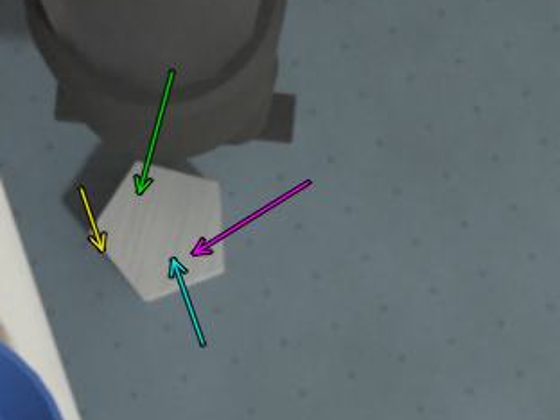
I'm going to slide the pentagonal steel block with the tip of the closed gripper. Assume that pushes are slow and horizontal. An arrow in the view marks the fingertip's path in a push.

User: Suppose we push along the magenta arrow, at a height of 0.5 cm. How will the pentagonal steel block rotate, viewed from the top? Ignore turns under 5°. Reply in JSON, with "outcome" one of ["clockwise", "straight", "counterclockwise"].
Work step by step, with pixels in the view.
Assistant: The push goes from (308, 182) to (194, 253).
In the view, it goes mostly left.
The center of mass is at (164, 232).
The push's line passes below the center of mass.
Pushing left, below the center of mass, turns it clockwise.
Answer: {"outcome": "clockwise"}
